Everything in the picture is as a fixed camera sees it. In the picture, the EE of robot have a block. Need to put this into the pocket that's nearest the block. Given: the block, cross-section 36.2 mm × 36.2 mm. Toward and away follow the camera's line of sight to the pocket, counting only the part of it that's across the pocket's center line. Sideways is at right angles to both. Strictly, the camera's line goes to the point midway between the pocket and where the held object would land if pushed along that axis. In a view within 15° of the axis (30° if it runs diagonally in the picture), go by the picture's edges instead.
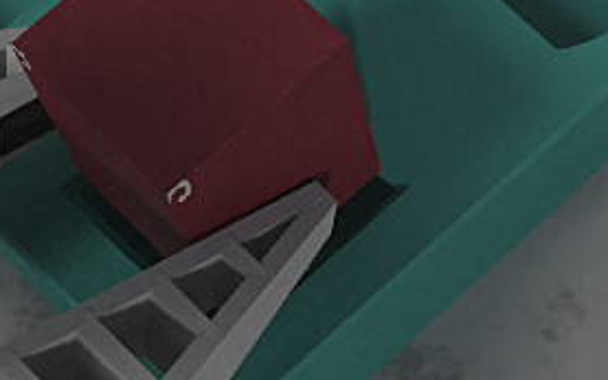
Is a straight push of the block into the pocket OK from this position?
Yes. It's lined up and straight, so slide it straight in.
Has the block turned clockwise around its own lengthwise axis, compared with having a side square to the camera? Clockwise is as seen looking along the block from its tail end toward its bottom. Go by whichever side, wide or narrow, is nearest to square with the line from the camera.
No
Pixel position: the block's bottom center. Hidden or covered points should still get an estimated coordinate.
(230, 171)
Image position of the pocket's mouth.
(234, 186)
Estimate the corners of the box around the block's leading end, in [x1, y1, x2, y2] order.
[80, 37, 381, 312]
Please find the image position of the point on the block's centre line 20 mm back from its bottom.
(208, 116)
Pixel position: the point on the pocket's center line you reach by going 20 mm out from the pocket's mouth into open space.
(212, 132)
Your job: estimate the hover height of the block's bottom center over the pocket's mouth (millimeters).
5.7
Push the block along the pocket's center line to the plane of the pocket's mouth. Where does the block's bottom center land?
(236, 186)
